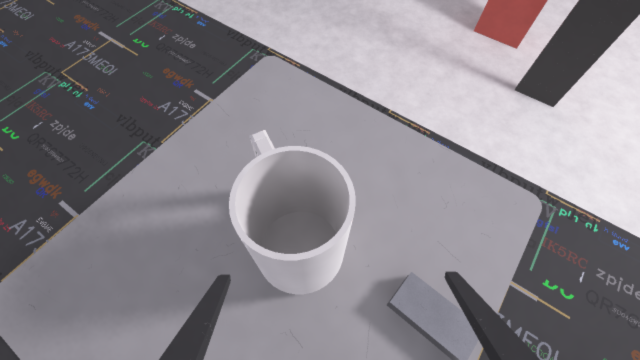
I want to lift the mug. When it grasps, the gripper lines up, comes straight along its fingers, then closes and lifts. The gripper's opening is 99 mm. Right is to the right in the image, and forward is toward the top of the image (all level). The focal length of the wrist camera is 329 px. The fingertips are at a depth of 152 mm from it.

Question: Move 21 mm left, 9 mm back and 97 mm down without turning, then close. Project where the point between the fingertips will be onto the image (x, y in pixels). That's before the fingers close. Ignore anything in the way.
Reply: (300, 319)

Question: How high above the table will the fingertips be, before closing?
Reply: 24 mm

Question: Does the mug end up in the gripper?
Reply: No

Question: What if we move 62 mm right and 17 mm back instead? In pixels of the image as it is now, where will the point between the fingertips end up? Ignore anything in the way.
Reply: (481, 315)

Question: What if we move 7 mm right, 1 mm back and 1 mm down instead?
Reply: (352, 278)

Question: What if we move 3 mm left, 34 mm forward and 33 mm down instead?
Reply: (328, 231)

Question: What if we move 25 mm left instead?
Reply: (284, 275)

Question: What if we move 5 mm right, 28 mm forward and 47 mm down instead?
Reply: (340, 248)

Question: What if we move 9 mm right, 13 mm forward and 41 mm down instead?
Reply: (348, 268)

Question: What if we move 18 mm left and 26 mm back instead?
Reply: (297, 337)

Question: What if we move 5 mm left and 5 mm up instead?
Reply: (327, 273)
